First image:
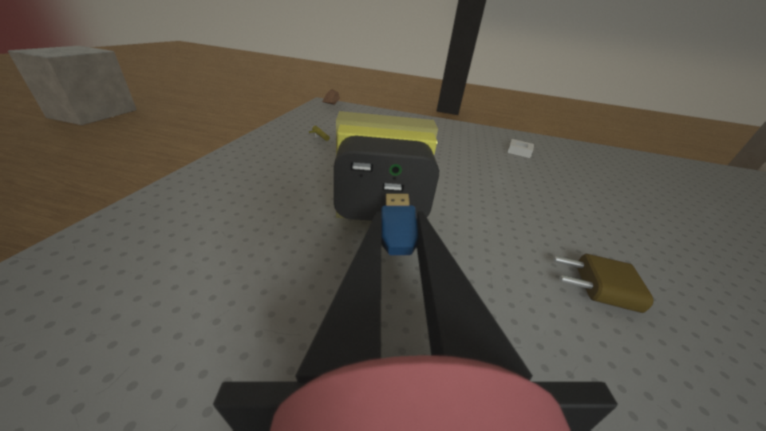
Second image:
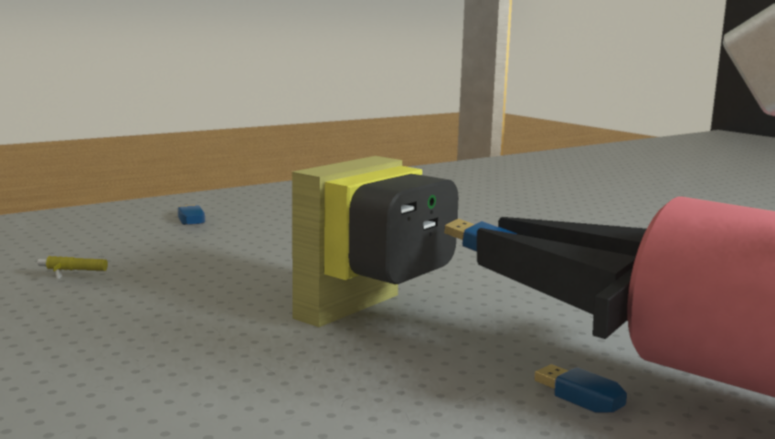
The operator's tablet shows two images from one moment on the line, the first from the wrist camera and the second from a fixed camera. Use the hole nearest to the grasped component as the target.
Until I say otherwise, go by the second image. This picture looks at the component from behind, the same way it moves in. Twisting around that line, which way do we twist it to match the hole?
Clockwise.

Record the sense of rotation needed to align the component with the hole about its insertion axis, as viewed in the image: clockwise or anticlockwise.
clockwise

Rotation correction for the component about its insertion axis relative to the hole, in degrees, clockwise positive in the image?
+6

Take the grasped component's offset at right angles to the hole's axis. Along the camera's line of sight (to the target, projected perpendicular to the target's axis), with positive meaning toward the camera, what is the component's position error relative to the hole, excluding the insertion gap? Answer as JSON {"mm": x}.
{"mm": -1}

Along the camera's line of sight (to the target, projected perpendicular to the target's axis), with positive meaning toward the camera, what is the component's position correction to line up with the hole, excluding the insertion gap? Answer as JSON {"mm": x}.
{"mm": 1}

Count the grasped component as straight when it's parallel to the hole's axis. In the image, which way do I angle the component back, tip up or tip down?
Tip down

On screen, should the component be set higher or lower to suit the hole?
lower

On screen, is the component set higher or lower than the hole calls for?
higher

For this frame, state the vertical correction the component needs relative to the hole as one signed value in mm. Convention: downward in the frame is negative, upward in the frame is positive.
-1 mm
